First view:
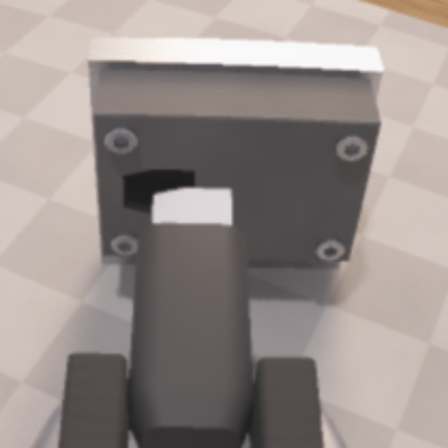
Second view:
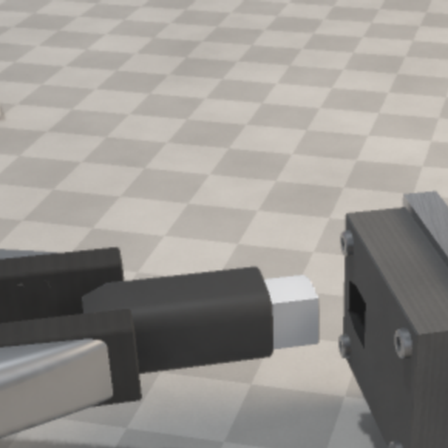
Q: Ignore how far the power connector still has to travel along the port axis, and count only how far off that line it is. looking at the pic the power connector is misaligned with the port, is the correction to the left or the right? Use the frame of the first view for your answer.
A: to the left
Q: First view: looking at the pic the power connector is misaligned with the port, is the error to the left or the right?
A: to the right
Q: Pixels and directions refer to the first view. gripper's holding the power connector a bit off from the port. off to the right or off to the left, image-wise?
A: to the right
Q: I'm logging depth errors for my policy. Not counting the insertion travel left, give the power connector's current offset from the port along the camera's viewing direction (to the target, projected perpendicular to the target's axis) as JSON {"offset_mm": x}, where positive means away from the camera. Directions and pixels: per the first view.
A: {"offset_mm": -7}
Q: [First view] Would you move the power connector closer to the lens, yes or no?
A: No
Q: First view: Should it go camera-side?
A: No.
